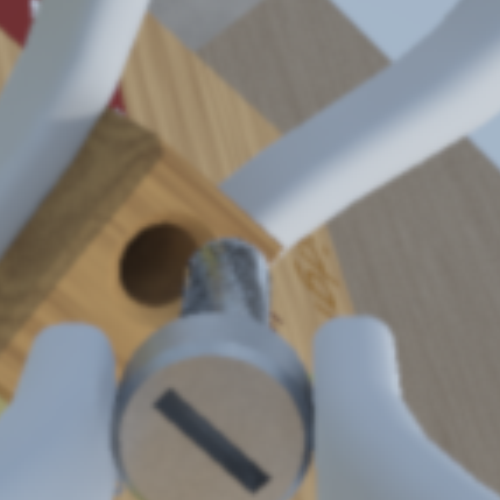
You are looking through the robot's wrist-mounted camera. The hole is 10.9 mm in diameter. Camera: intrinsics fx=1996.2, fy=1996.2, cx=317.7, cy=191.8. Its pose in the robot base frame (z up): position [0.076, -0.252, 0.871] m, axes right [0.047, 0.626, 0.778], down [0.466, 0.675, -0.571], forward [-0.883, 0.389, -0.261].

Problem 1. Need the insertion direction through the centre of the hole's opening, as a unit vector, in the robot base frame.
[-0.90, -0.11, -0.43]

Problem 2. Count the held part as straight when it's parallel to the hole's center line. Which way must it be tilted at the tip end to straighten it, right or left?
left

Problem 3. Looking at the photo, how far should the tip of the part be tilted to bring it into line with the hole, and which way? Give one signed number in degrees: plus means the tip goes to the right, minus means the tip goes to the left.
-26°

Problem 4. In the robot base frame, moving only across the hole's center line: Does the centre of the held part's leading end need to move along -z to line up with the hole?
Yes

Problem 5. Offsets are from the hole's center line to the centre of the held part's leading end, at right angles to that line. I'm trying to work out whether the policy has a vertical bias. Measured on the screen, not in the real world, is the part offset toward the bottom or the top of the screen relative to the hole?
Top

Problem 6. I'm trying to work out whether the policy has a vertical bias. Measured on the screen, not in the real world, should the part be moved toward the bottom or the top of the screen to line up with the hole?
Bottom

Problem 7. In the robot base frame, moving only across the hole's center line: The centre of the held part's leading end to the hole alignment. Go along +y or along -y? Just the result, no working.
+y

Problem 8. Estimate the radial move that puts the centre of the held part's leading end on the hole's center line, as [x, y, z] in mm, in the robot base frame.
[1.1, 2.5, -3.0]

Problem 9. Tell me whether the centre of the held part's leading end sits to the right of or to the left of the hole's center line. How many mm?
0.8 mm right

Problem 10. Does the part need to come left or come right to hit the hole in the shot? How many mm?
Left, 0.8 mm

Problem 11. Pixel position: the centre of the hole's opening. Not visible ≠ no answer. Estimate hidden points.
[165, 269]

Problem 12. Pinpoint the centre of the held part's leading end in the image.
[228, 277]

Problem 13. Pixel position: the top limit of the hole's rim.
[164, 227]

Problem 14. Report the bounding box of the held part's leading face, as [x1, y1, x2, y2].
[187, 238, 269, 316]

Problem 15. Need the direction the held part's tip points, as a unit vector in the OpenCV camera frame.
[-0.01, -0.28, 0.96]

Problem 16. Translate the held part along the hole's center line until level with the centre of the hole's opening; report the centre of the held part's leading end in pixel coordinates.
[171, 237]

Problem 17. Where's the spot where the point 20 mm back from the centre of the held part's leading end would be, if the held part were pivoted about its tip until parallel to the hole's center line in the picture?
[305, 330]
